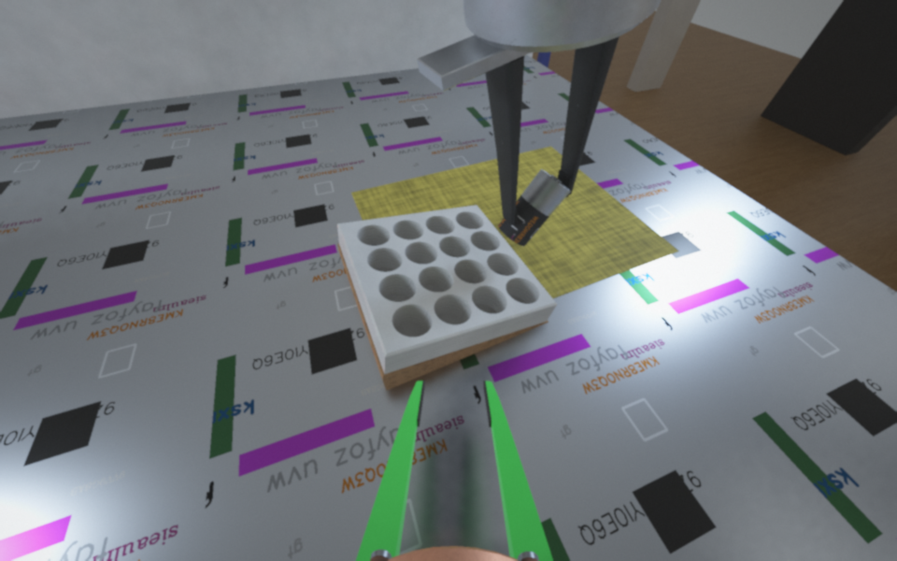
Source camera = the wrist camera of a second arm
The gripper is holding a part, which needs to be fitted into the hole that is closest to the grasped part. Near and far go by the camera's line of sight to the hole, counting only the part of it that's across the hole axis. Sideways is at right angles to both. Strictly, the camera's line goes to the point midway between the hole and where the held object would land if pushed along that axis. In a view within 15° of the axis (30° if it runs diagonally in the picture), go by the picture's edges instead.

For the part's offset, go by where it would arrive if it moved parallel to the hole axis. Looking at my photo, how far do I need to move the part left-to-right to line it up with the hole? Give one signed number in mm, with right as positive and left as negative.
+2 mm
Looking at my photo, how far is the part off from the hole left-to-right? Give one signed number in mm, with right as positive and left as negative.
-2 mm
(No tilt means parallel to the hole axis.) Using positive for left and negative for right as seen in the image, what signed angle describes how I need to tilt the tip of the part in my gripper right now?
-18°
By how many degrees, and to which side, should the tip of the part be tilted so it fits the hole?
18° to the right
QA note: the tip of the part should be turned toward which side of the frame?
Right
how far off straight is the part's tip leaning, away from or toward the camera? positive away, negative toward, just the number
-22°
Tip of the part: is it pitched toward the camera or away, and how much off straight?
Toward, 22°
